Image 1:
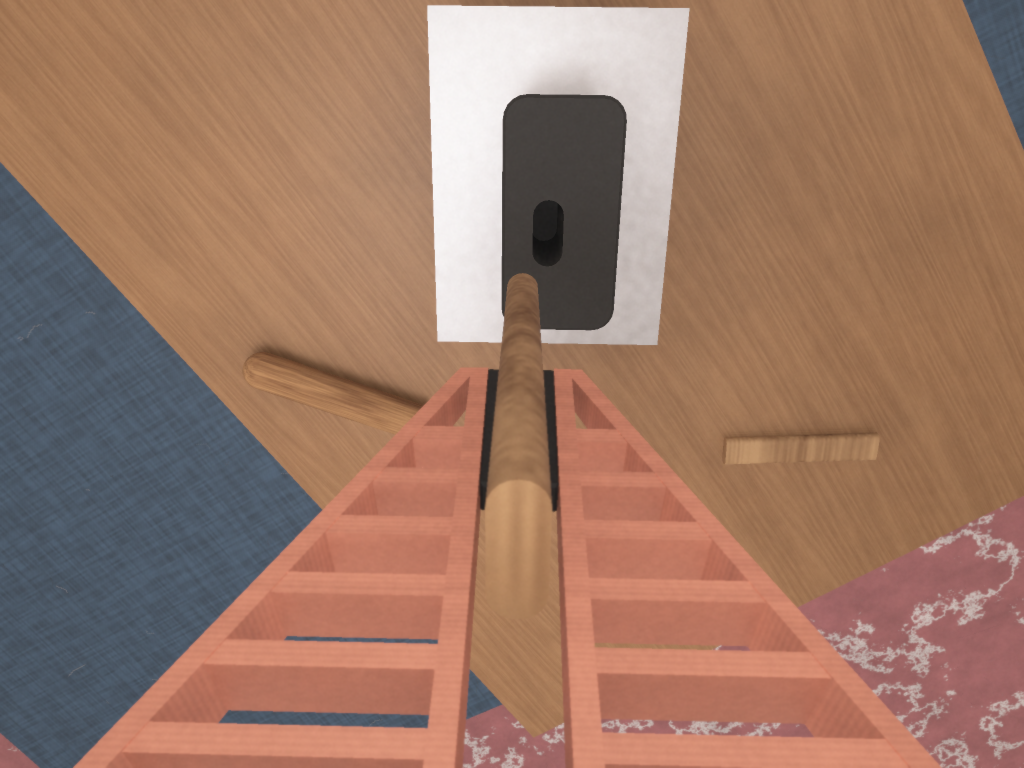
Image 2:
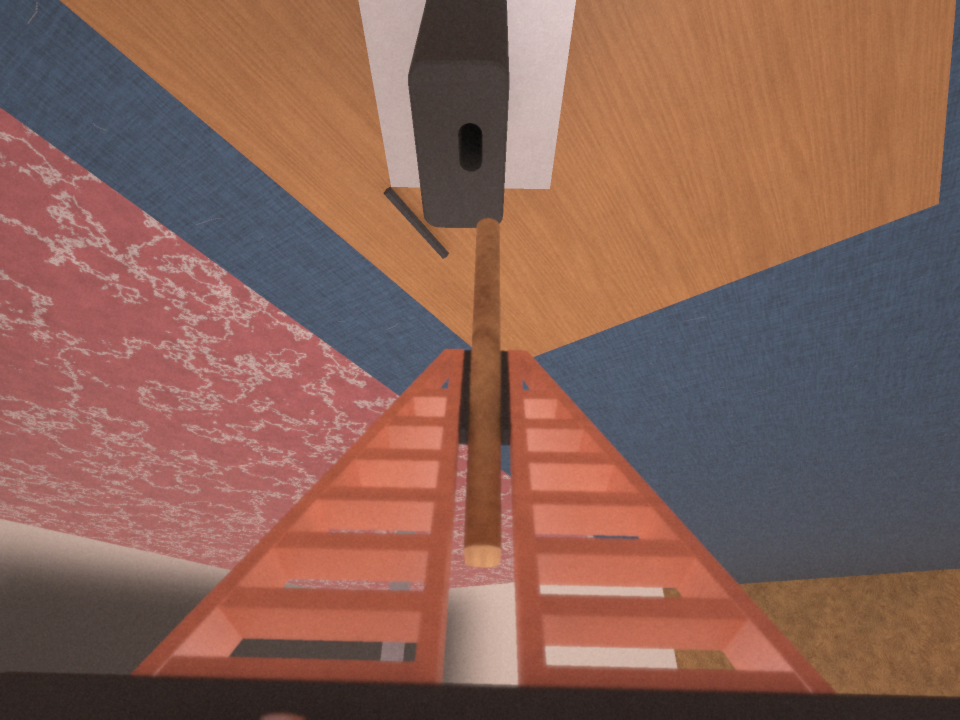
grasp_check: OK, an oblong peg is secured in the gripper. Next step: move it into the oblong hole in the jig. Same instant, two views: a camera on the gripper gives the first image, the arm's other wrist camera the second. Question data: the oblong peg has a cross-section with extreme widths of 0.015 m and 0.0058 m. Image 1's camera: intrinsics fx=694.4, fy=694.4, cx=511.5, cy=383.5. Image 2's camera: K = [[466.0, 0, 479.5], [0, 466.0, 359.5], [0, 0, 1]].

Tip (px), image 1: [522, 311]
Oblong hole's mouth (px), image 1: [547, 233]
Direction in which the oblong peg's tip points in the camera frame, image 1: [0.02, -0.38, 0.93]
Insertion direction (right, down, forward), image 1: [0.02, -0.38, 0.93]
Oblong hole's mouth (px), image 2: [470, 148]
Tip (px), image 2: [487, 242]
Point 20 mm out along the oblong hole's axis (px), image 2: [468, 183]
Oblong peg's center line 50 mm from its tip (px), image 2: [484, 412]
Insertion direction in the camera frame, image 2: [0.02, -0.81, 0.58]
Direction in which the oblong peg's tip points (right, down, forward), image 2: [0.02, -0.81, 0.58]
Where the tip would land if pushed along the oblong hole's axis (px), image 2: [489, 132]
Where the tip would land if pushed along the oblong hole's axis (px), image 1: [523, 254]
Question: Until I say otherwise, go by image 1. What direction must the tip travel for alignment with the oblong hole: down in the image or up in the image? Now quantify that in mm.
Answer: Up, 5.4 mm
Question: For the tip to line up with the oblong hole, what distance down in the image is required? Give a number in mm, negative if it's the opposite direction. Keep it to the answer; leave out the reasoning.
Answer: -5.4
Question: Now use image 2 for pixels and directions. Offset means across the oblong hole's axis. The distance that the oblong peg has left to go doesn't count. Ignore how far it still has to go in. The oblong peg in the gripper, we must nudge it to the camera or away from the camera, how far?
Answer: Away from the camera, 5.7 mm.
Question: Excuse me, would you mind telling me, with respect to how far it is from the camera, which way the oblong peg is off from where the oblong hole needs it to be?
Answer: Too near the camera
